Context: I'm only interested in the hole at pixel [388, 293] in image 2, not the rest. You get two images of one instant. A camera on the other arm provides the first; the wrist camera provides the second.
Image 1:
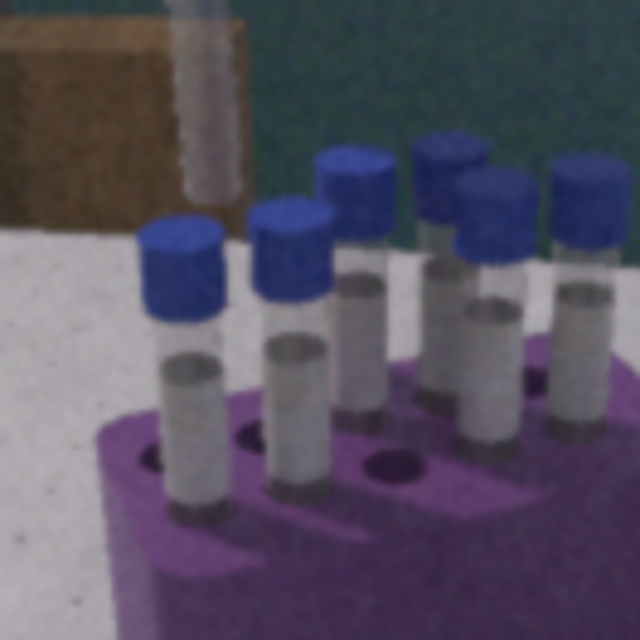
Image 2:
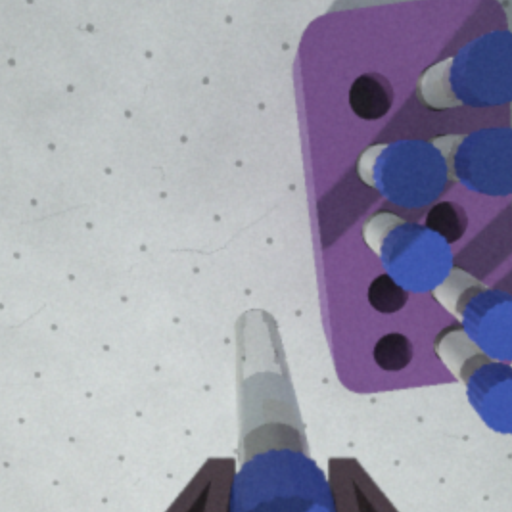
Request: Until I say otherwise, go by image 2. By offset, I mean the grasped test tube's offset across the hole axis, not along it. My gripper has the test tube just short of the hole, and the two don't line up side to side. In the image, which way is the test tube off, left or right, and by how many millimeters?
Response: Left, 37 mm
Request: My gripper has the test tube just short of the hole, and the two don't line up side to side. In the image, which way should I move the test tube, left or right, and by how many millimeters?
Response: Right, 37 mm
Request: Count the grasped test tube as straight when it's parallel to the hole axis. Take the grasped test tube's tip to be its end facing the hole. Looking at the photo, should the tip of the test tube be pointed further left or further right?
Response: It should be pointed further right.
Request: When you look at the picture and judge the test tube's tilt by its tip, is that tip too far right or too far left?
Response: The tip is too far left.
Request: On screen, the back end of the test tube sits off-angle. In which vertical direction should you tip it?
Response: Up
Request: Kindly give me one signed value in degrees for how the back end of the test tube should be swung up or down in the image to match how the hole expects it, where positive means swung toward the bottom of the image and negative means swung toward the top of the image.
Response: -1.6°
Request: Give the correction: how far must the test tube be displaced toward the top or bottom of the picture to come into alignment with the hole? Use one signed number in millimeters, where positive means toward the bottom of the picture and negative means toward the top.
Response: -2 mm
